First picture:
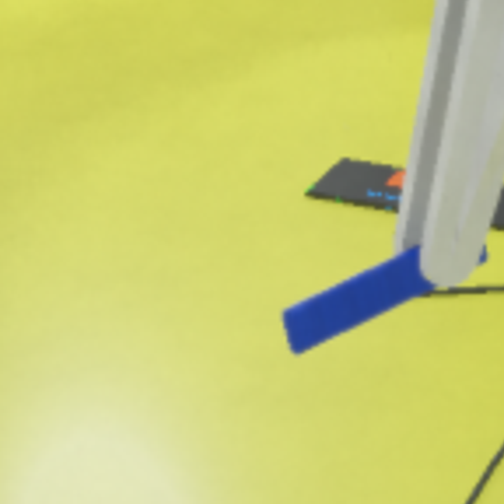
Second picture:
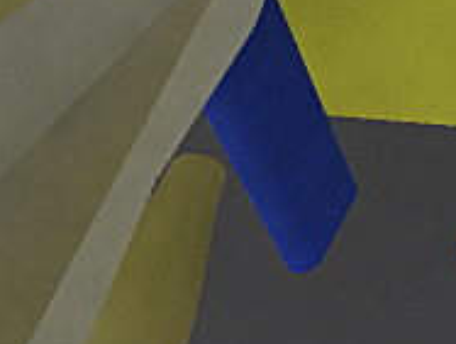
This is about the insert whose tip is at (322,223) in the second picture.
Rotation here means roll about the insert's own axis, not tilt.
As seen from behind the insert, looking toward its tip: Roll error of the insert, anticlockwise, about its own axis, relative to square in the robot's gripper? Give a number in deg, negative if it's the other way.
-14
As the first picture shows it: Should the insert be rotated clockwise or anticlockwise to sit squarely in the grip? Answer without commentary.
Clockwise
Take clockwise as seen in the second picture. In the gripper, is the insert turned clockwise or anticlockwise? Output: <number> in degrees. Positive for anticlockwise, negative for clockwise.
-14
